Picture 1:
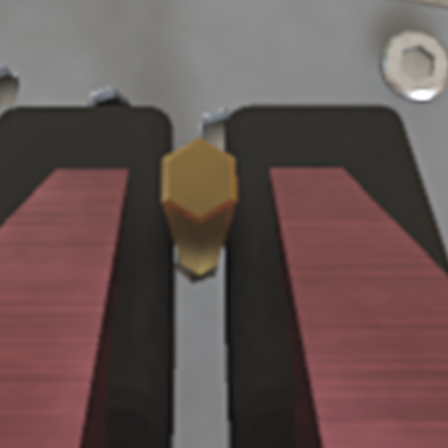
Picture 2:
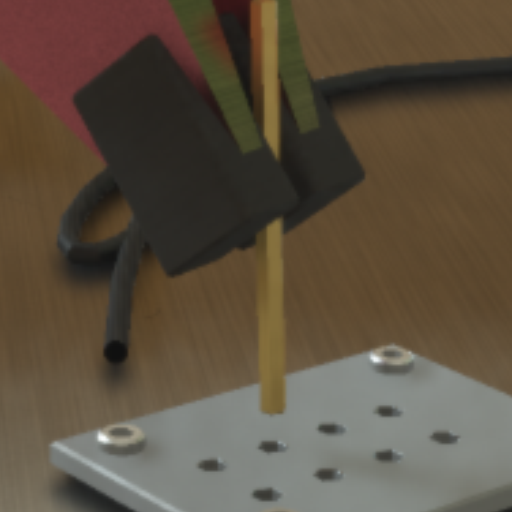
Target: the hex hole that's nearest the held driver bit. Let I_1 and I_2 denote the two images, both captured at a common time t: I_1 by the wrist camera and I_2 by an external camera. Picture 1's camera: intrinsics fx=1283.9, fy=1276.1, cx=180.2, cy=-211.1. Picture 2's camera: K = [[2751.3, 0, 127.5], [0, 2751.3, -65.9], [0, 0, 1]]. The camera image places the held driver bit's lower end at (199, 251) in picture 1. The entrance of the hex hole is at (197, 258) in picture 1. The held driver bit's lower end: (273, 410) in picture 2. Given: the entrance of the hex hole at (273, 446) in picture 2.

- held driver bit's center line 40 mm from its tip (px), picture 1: (199, 194)
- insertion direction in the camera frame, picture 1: [0.01, 0.45, 0.89]
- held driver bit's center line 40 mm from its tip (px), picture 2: (264, 52)
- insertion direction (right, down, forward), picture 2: [-0.02, 0.97, 0.22]
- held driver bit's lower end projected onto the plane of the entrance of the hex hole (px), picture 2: (271, 447)
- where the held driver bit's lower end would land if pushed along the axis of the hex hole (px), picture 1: (199, 258)
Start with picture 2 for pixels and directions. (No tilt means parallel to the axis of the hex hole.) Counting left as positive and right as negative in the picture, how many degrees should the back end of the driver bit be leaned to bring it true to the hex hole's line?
-3°
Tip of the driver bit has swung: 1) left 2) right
2
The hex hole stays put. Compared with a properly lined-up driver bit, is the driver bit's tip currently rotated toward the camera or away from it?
The tip is rotated 2° toward the camera.
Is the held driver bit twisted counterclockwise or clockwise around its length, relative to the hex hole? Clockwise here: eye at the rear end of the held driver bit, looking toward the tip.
counterclockwise
